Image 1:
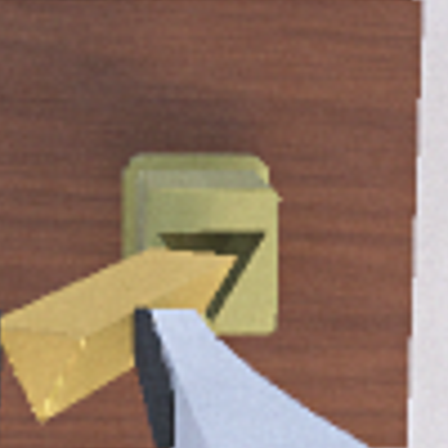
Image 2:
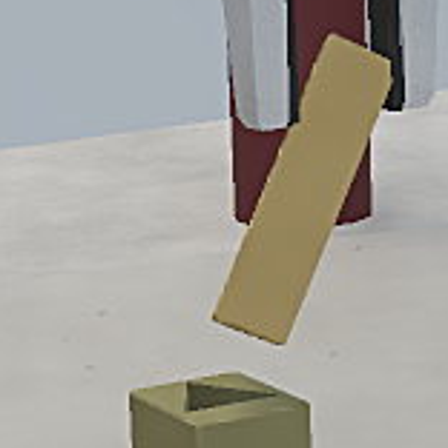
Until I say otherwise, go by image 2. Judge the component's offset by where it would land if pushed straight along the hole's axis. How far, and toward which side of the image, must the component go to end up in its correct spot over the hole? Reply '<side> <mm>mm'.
left 3mm
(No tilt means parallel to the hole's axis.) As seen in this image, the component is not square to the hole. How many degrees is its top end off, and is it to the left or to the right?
24.1 degrees, to the right
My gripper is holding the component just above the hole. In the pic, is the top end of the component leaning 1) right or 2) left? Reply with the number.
1
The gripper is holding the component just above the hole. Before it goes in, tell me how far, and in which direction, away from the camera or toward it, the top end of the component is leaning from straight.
17.1 degrees, away from the camera
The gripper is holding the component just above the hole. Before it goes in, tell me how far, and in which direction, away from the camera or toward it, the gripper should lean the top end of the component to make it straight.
17.1 degrees, toward the camera
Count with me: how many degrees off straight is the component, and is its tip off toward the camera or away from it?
17.1 degrees, toward the camera.
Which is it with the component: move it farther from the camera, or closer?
Move it closer to the camera, 2 mm.
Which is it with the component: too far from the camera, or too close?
Too far from the camera, 2 mm.
